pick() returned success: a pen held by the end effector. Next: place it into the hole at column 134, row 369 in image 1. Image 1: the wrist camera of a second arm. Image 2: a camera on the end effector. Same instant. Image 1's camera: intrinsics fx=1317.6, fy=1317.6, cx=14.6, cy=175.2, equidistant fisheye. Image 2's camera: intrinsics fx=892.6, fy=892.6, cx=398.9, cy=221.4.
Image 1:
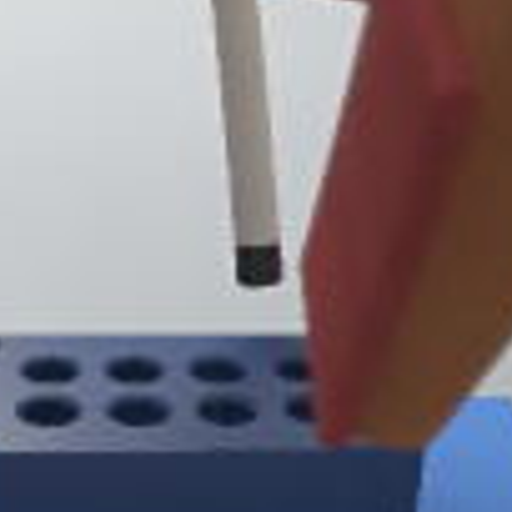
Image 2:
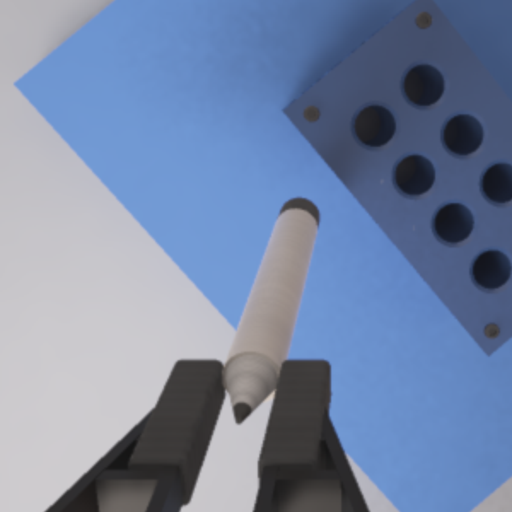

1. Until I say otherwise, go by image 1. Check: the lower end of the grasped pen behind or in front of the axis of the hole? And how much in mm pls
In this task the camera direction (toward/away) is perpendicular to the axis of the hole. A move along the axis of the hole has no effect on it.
34.1 mm behind
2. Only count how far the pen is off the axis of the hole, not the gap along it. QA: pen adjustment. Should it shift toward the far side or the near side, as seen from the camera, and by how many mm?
Near side, 34.1 mm
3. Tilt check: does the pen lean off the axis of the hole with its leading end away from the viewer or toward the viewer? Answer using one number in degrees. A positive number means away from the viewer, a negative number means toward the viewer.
-14
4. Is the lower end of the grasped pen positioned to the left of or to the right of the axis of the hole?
right
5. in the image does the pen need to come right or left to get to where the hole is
left
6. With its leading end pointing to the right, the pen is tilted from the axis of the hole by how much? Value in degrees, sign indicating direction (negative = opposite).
7
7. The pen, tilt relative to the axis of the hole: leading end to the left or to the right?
right
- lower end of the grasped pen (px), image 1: (260, 284)
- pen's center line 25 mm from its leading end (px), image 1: (251, 175)
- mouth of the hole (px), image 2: (455, 223)
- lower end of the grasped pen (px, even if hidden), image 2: (300, 215)
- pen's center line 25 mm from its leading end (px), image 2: (289, 251)
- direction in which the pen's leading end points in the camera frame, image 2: [0.00, -0.36, 0.93]
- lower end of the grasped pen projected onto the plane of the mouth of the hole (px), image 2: (299, 212)
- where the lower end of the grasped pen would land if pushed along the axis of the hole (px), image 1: (259, 307)
